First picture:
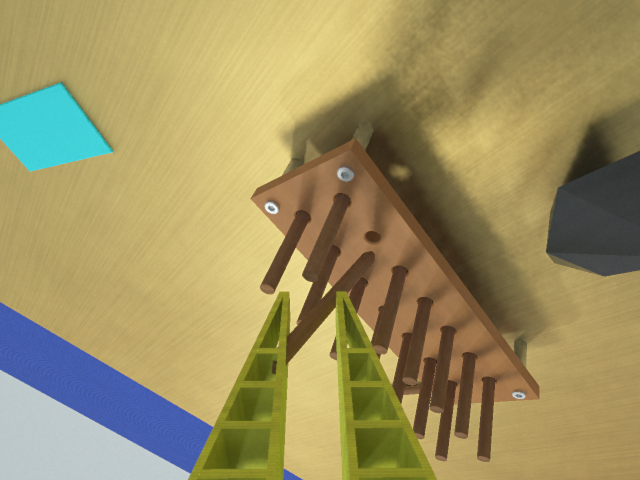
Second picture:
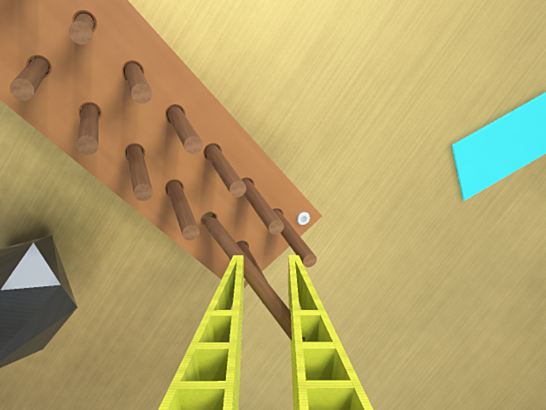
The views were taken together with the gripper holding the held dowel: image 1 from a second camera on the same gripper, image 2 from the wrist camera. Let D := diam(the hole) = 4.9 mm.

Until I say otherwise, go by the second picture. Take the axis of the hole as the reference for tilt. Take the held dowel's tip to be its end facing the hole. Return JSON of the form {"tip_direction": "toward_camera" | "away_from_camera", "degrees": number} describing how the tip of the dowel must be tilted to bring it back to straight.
{"tip_direction": "away_from_camera", "degrees": 15.9}
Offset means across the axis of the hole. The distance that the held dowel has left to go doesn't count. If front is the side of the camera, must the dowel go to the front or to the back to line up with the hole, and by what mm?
To the back, 2.6 mm.
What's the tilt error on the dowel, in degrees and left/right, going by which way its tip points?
8.7° left
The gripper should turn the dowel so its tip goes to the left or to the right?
So the tip goes to the right.
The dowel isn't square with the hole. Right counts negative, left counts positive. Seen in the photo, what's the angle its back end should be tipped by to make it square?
8.7°
